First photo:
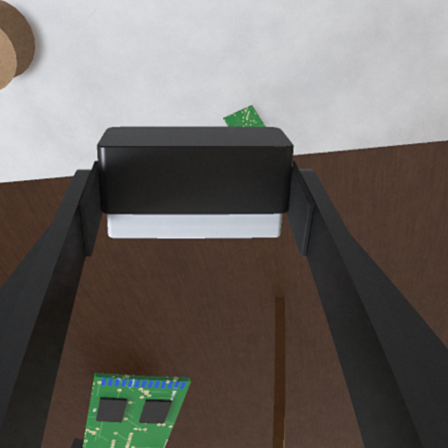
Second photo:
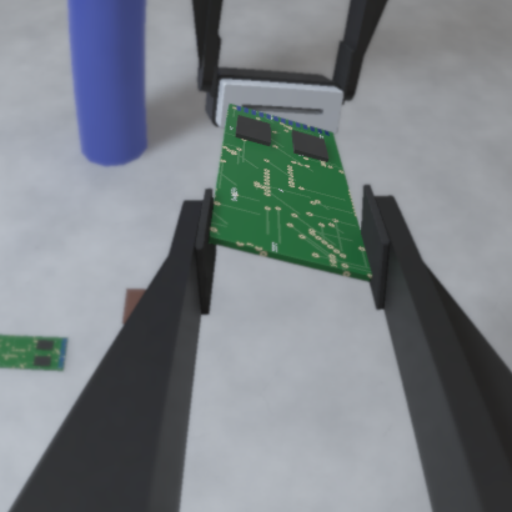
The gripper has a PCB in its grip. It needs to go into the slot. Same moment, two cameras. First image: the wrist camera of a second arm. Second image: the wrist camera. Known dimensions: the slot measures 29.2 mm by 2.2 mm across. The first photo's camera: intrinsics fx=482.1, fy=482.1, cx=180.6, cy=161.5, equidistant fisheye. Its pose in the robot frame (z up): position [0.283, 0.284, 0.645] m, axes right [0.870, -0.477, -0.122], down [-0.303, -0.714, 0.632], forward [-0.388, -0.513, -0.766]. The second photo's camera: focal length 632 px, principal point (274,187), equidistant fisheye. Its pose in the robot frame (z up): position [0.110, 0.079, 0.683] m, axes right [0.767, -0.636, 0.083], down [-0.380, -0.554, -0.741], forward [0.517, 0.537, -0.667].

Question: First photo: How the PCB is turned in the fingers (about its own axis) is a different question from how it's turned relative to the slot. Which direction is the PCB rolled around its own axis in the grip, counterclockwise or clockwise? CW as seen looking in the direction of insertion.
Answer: clockwise
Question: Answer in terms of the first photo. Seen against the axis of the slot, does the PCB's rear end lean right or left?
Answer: left
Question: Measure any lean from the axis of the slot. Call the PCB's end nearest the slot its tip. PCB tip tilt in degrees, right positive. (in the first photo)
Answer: 12
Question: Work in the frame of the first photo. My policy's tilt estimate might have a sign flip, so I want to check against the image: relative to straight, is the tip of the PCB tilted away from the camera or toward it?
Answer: The tip is tilted toward the camera.
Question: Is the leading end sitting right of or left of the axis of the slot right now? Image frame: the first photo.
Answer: left
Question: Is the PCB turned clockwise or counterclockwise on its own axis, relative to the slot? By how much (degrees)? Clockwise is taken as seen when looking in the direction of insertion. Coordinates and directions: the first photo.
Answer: 9° clockwise
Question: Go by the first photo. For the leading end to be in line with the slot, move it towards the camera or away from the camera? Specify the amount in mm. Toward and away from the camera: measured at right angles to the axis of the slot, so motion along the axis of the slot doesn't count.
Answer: 7.4 mm away
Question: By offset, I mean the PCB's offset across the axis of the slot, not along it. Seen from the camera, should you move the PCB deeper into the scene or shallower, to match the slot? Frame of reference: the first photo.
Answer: Deeper
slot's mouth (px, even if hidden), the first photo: (194,224)
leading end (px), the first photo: (143,377)
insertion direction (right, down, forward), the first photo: [0.00, -0.95, -0.31]
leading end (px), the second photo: (280,120)
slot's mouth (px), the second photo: (283,109)
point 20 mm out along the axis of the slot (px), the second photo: (299,124)
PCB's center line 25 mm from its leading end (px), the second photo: (283,157)
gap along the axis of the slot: 46.8 mm
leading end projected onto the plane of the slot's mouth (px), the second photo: (244,84)
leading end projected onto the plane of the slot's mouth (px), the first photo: (136,238)
